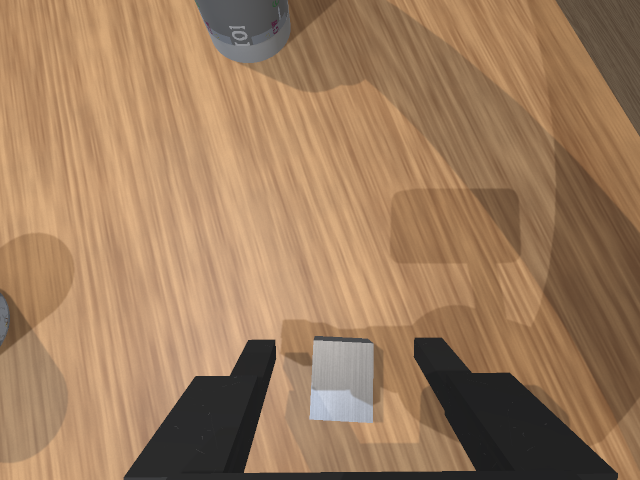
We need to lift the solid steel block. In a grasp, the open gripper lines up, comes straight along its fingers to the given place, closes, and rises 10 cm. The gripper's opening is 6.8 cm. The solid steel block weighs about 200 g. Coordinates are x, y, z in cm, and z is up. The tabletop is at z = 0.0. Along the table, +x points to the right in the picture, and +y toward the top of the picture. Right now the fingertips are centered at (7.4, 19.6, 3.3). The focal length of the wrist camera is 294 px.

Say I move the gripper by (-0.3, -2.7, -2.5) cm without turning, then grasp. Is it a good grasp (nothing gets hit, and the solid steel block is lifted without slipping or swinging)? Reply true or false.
true

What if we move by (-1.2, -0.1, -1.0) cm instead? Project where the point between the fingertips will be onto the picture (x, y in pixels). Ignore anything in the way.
(320, 346)
